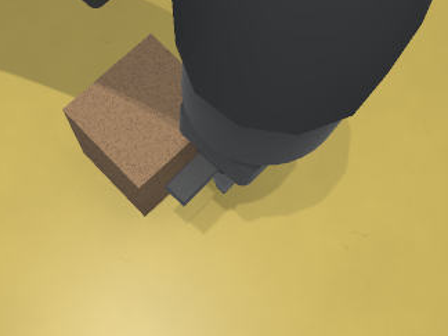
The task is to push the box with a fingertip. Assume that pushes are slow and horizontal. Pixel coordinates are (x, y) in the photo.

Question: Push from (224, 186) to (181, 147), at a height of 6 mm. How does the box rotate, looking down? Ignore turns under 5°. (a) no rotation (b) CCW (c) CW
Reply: b
